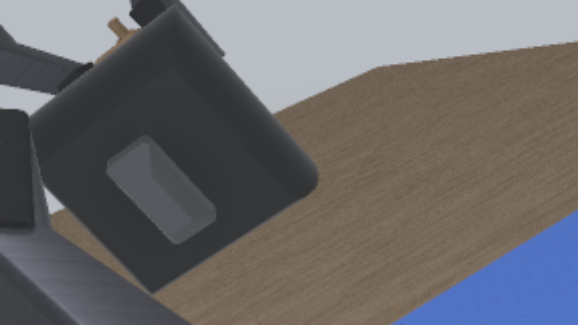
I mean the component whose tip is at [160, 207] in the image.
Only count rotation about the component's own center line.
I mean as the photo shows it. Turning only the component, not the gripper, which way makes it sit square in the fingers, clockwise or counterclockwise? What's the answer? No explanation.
Counterclockwise

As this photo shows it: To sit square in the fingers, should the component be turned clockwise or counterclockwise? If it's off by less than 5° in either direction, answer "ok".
Counterclockwise

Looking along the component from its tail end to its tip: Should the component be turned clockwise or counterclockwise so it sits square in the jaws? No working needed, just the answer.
Clockwise

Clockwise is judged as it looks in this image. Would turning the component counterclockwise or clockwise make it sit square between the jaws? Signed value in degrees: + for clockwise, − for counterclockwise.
-7
